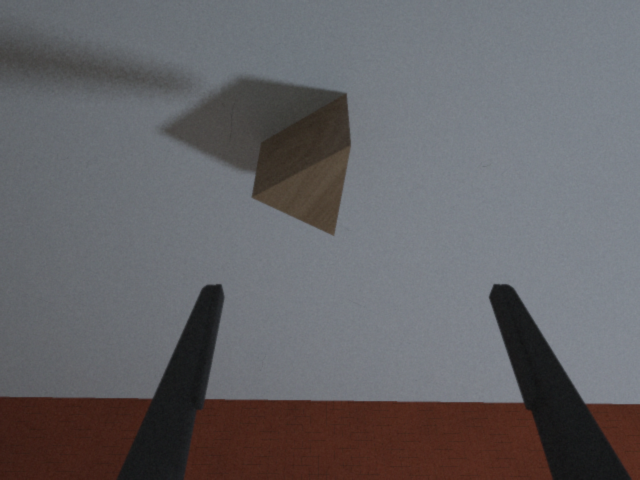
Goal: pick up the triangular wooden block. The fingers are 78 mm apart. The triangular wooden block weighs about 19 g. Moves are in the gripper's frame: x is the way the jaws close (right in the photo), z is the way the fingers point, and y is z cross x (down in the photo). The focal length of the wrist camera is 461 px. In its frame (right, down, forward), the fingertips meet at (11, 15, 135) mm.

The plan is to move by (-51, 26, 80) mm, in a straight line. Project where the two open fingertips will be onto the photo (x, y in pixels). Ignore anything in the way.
(147, 191) and (318, 191)

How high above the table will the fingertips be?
15 mm

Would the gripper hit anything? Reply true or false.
true

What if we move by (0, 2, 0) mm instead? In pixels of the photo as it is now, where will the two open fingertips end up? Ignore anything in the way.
(224, 294) and (488, 293)

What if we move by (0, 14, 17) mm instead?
(237, 276) and (466, 276)

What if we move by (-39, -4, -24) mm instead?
(49, 354) and (363, 354)

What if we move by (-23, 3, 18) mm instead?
(162, 253) and (403, 252)
